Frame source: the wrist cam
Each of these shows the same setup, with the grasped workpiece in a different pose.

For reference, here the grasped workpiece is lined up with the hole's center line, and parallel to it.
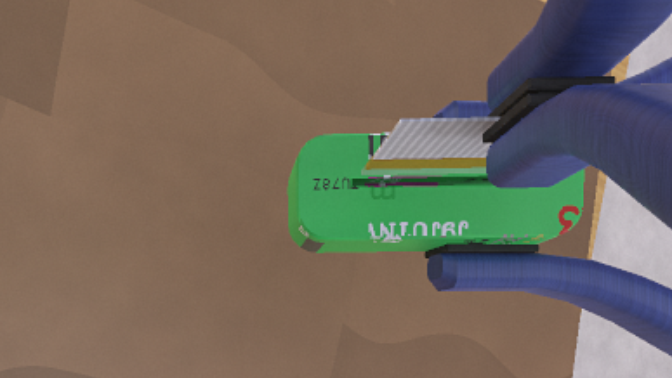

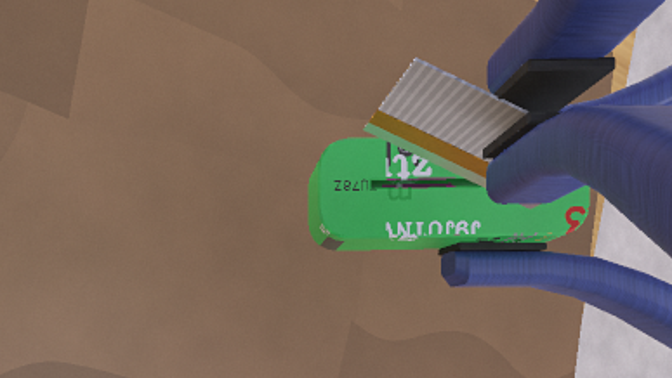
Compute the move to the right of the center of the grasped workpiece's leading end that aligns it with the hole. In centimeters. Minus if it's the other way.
0.56
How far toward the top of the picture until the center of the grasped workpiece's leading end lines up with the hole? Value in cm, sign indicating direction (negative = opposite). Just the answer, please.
0.10
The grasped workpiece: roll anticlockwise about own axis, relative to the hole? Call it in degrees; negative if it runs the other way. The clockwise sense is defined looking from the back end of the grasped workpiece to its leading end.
-25
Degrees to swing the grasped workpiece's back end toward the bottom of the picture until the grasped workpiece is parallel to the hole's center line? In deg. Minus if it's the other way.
1
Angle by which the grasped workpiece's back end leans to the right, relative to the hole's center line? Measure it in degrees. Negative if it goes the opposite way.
2
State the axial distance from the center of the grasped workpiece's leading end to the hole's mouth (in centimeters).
1.56 cm

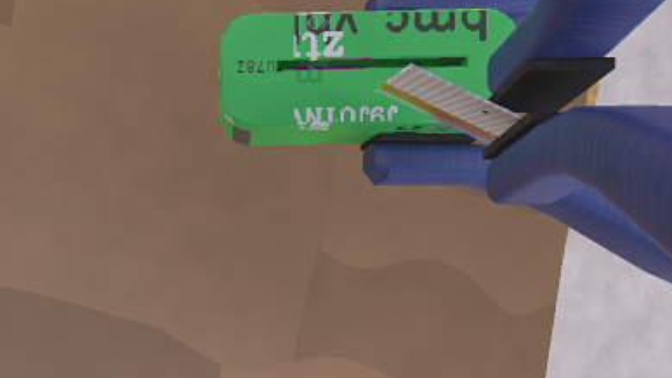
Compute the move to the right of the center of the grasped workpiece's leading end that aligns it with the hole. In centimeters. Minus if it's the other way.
-1.34
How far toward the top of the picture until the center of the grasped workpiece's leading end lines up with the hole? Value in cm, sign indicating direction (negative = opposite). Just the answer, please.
1.07
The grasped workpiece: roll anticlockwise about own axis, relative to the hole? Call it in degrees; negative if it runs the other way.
-25
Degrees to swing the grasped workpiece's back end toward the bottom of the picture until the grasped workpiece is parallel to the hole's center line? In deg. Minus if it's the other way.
-8
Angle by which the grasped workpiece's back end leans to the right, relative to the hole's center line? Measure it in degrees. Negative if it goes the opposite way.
-1
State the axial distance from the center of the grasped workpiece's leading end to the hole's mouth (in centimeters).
0.34 cm

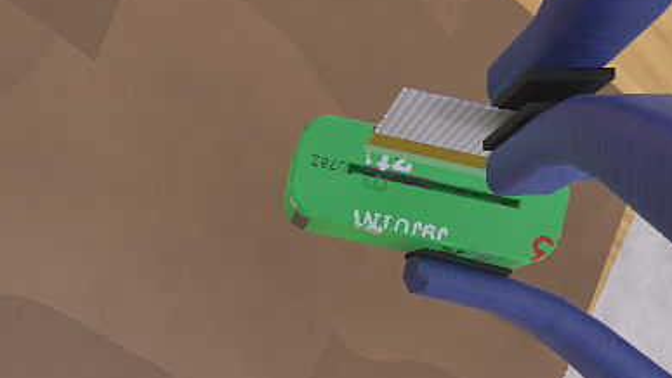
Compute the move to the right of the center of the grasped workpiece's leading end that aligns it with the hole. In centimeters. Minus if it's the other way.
0.00
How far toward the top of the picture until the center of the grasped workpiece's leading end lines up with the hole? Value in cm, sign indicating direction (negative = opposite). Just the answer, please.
0.00
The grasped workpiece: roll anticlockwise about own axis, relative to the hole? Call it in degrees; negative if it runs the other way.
0
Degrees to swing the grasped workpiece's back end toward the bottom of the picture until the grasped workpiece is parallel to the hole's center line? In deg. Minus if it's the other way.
0
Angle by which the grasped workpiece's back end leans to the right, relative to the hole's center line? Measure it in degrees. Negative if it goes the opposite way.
0
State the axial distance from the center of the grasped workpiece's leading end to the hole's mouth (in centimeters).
1.29 cm

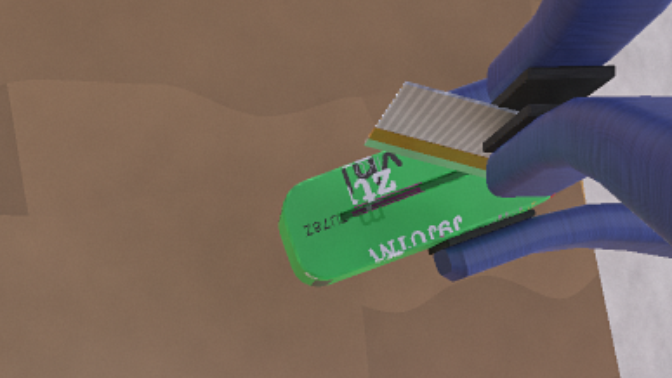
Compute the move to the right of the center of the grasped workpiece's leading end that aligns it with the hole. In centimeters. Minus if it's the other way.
-0.24
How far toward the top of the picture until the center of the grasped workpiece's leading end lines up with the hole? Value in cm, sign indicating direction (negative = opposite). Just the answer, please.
-0.08
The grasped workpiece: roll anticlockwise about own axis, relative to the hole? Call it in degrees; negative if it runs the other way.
-35
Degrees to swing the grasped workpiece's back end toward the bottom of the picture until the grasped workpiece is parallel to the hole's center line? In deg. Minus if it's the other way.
1
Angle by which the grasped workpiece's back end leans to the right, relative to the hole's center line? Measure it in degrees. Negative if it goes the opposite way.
2
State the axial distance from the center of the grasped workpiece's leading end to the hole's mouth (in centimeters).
1.06 cm

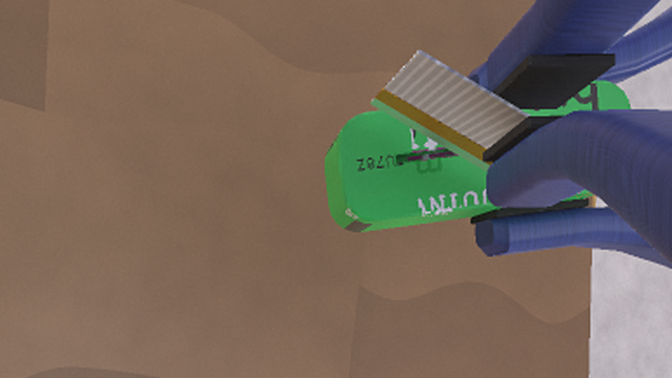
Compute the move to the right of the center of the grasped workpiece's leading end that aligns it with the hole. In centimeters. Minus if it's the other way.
0.70
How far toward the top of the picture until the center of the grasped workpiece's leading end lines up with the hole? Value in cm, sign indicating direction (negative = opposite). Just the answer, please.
0.11
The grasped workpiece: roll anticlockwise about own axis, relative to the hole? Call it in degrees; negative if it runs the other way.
-36
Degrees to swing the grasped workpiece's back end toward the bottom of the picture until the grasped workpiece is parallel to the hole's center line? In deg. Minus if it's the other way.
-3
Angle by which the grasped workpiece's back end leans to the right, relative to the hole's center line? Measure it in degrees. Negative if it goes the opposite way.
1
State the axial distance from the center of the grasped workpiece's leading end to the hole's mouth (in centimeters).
0.36 cm

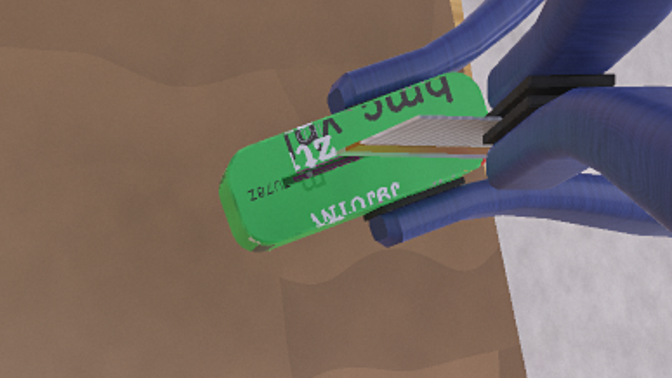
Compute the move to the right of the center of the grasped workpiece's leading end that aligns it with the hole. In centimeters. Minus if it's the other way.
-0.56
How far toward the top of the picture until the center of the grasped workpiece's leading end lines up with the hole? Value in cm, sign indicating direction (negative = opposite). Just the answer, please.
0.38
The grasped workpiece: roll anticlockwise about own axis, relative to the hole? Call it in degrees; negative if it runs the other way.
-20
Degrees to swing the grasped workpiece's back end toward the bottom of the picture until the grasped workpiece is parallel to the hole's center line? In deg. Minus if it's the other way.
-3
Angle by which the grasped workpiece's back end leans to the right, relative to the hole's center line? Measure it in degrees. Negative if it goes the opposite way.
7
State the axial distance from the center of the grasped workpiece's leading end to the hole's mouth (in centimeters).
1.73 cm

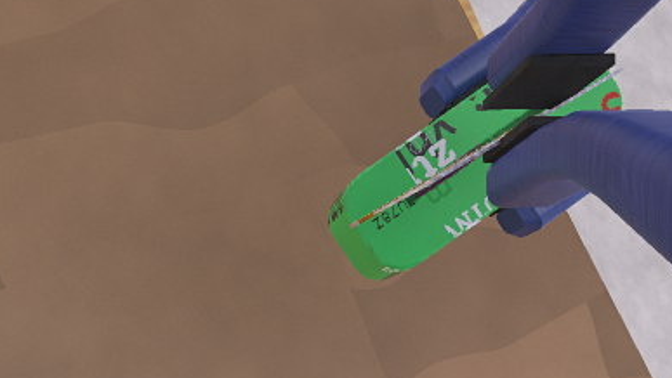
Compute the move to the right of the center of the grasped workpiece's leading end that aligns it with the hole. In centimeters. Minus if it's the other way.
0.99
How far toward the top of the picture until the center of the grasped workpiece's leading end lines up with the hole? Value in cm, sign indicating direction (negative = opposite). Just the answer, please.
0.61
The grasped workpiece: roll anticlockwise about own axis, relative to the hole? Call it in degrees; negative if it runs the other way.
-4
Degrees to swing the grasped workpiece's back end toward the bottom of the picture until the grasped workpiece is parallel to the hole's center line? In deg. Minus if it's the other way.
1
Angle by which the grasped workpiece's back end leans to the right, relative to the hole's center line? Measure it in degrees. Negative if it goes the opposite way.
9
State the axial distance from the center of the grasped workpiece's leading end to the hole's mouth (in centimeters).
0.30 cm
